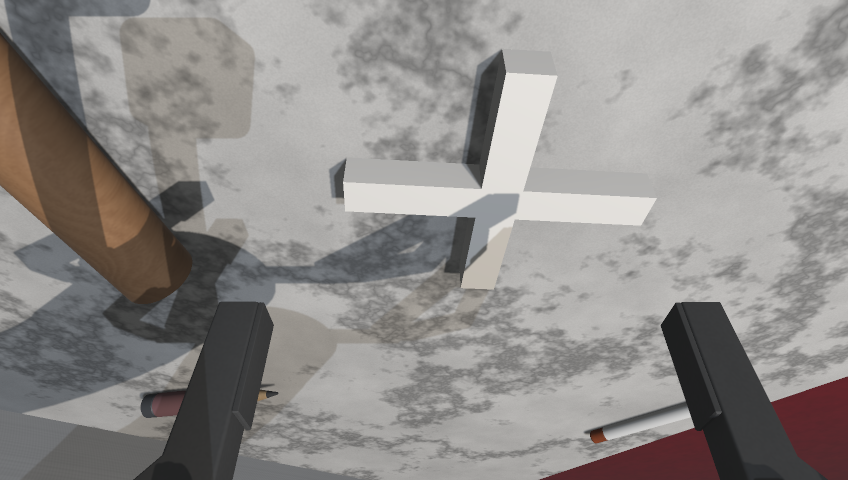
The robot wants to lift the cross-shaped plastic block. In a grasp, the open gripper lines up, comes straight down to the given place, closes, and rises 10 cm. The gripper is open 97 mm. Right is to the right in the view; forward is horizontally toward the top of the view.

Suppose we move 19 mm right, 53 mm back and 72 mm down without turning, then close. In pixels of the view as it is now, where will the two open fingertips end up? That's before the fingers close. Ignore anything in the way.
[379, 233] and [614, 233]

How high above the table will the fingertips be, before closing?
8 mm

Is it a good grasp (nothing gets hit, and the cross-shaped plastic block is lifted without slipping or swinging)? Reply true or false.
true

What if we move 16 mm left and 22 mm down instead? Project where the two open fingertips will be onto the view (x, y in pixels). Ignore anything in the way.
[228, 243] and [584, 243]

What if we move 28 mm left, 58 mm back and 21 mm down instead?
[240, 350] and [511, 351]

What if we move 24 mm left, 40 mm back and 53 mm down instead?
[258, 247] and [521, 247]
